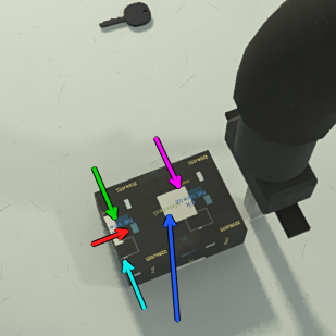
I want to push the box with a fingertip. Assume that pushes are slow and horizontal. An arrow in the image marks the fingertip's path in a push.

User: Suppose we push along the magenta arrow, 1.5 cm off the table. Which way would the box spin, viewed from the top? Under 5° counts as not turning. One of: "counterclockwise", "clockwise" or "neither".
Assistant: clockwise
